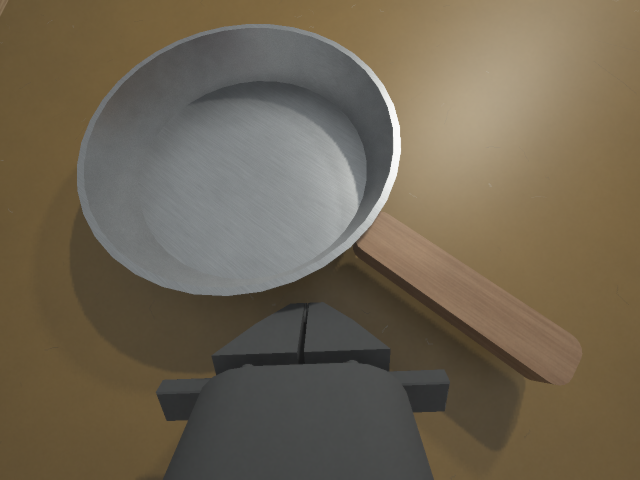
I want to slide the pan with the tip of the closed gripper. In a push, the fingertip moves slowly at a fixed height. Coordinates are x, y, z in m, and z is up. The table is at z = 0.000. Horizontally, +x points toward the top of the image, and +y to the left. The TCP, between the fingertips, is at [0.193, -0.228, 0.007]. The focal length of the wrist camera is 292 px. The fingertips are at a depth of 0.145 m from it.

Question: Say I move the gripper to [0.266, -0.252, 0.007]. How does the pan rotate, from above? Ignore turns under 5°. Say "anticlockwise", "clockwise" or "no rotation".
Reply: anticlockwise

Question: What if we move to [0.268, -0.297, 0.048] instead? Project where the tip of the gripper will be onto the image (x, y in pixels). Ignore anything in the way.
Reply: [460, 133]

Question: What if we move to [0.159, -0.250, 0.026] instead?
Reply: [359, 398]

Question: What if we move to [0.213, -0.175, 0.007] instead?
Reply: [208, 277]
